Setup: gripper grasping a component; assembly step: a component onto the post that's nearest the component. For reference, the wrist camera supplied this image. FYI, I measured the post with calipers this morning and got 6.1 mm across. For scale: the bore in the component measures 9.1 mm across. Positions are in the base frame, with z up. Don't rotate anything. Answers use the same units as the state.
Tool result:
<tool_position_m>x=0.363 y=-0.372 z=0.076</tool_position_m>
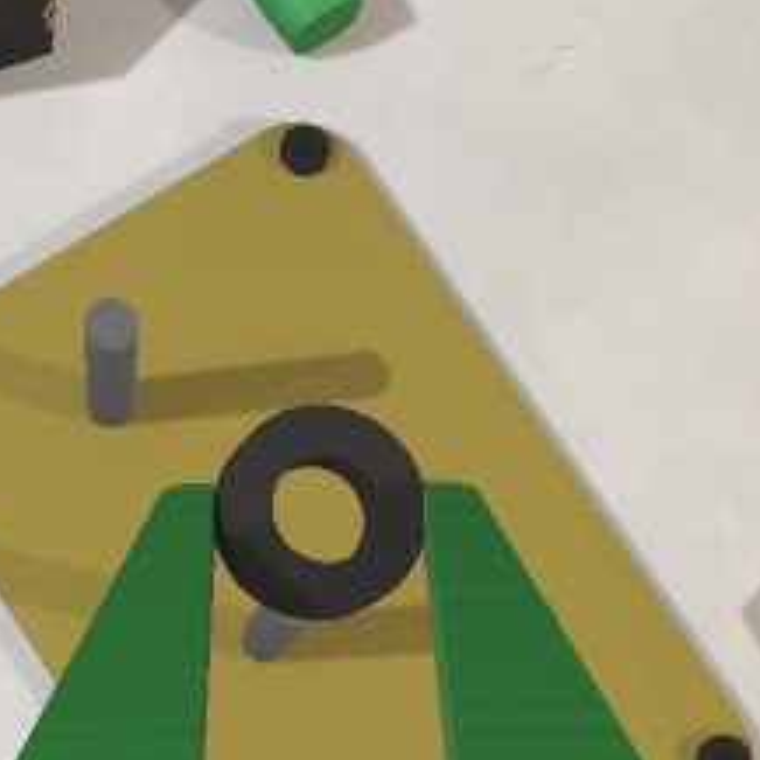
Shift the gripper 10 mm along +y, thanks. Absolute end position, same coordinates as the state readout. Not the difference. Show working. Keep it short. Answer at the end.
Now at x=0.363 y=-0.372 z=0.076
Move by x=0.000 y=0.010 z=0.000
x: 0.363 + 0.000 = 0.363
y: -0.372 + 0.010 = -0.362
z: 0.076 + 0.000 = 0.076
Answer: x=0.363 y=-0.362 z=0.076
